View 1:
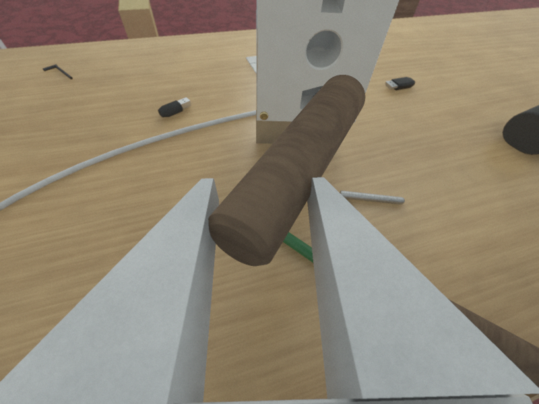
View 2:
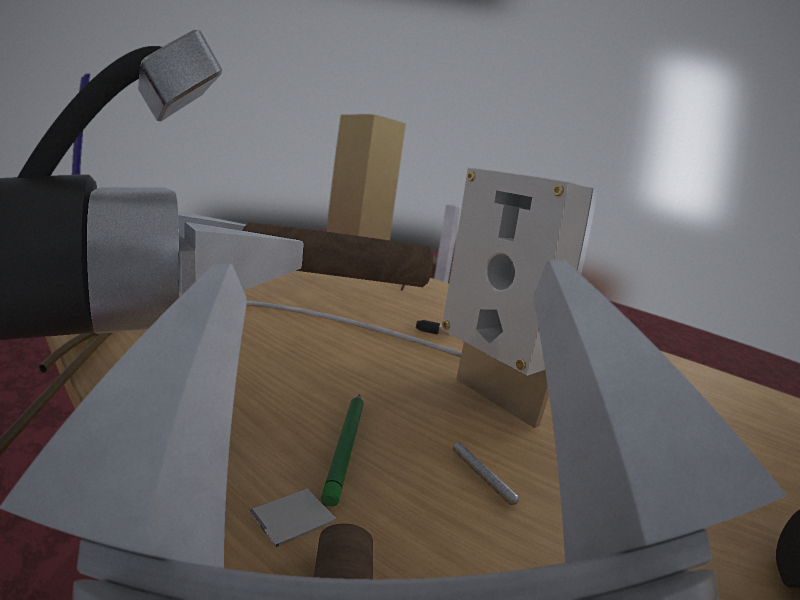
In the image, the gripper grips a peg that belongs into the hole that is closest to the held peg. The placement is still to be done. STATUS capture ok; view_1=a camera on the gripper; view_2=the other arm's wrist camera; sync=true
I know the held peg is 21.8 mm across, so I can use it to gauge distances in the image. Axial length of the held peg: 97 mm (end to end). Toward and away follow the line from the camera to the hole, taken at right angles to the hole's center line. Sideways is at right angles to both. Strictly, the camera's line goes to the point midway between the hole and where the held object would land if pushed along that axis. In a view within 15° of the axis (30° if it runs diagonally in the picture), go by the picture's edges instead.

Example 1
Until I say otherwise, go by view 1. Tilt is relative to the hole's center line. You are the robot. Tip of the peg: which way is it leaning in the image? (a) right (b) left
a
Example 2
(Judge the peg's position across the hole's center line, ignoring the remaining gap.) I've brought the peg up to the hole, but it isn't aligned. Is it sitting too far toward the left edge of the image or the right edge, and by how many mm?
The right edge, 2 mm
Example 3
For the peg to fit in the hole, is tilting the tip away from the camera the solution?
No
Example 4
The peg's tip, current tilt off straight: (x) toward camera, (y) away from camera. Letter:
y
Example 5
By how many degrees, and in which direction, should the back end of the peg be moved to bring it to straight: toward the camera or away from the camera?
18°, away from the camera
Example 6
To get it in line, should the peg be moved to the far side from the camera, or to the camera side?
To the far side from the camera, 3 mm.
